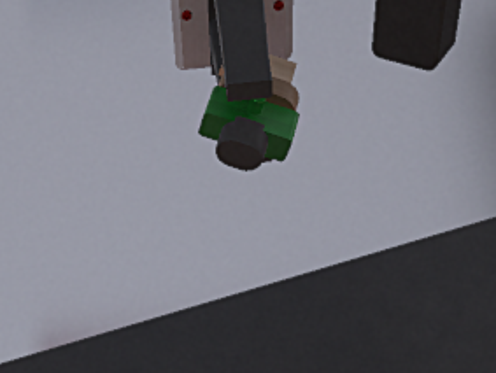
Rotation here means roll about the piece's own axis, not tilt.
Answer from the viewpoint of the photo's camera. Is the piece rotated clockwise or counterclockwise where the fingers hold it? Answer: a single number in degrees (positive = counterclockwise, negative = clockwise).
-17

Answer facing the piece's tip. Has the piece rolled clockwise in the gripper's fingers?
yes

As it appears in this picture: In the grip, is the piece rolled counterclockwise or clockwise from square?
clockwise
